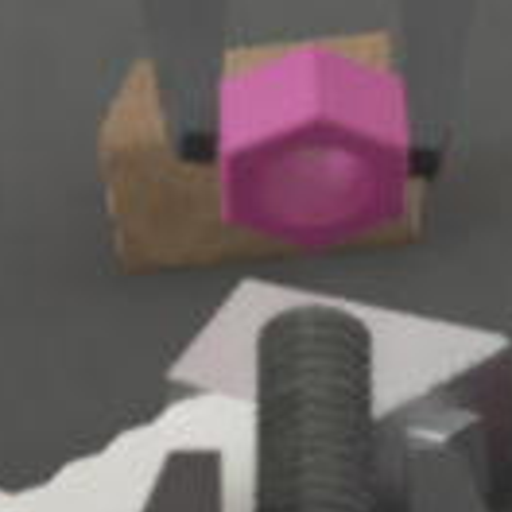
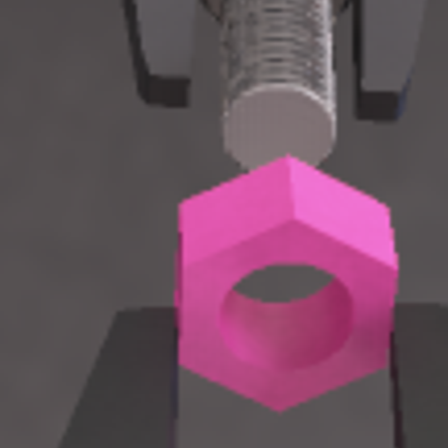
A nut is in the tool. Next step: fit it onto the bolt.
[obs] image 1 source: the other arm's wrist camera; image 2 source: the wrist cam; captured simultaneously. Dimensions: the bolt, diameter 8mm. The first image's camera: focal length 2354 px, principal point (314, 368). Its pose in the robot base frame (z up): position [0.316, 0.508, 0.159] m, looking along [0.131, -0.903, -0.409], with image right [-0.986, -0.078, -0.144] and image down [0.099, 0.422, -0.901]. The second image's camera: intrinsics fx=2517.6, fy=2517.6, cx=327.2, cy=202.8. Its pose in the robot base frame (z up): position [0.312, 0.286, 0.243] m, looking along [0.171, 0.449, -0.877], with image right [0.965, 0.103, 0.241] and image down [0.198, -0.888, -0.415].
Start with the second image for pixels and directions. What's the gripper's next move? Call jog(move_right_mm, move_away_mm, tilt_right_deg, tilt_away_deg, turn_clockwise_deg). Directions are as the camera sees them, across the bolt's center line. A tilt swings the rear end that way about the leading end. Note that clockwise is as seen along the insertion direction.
jog(0.0, 0.1, -3, 0, 0)
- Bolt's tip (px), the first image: (314, 336)
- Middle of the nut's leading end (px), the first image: (314, 187)
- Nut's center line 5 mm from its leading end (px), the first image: (311, 134)
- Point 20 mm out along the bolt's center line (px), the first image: (314, 116)
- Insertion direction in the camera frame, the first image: [0.00, 0.80, -0.60]
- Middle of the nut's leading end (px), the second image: (279, 250)
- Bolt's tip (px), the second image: (278, 133)
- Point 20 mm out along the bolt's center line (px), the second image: (281, 319)
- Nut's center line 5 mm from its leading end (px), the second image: (285, 299)
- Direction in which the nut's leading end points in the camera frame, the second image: [-0.08, -0.58, 0.81]
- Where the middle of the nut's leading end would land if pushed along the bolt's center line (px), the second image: (278, 132)
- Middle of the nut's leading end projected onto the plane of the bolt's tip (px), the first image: (314, 336)
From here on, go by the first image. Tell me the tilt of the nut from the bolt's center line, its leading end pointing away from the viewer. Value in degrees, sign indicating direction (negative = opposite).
1
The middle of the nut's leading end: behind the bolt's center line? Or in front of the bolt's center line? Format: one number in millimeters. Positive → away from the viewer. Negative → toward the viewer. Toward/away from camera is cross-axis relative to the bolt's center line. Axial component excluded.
0
